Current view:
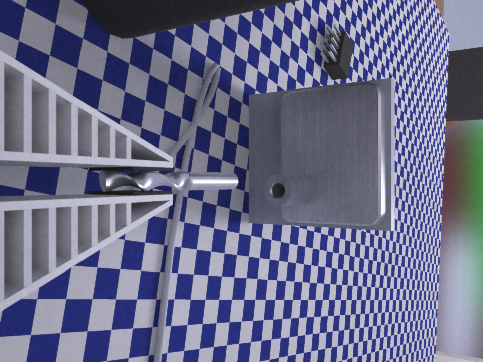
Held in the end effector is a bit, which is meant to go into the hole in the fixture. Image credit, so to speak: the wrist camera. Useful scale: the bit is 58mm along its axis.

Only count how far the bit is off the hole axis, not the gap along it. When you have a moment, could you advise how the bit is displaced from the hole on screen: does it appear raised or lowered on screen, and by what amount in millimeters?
Raised, 3.8 mm
